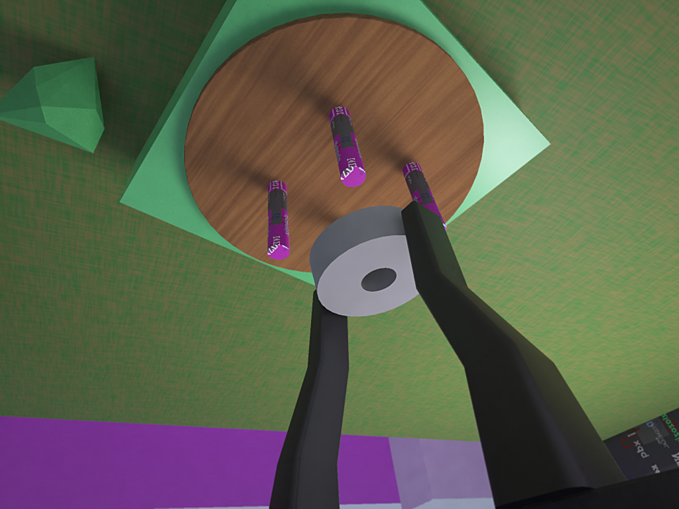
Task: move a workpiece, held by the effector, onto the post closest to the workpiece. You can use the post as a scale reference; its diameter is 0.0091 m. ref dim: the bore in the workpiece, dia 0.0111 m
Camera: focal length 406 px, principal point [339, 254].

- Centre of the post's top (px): [353, 176]
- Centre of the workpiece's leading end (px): [367, 250]
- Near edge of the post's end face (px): [351, 166]
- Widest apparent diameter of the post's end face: 25 px
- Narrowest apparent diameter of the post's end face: 20 px
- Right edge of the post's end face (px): [365, 173]
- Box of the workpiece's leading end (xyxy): [309, 205, 423, 287]
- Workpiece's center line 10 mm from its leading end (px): [376, 274]
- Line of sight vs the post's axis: 37°
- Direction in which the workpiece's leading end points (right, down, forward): [-0.24, -0.73, 0.64]
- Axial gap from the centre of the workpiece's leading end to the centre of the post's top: 31.2 mm
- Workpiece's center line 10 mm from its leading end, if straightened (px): [372, 274]
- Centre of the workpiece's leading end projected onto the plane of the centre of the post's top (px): [353, 189]

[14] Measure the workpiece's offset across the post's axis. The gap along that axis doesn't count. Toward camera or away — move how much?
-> 5.6 mm toward the camera.

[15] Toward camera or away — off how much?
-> 5.6 mm away from the camera.

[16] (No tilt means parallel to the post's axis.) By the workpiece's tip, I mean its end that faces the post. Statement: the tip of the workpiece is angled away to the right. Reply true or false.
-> false

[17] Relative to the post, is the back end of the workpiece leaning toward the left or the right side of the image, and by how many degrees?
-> Toward the right side, 7 degrees

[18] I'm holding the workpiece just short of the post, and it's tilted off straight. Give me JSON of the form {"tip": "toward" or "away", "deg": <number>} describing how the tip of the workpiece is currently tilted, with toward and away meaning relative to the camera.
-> {"tip": "toward", "deg": 3}

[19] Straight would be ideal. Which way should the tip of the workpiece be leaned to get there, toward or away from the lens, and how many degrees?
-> Away from the lens, 3°
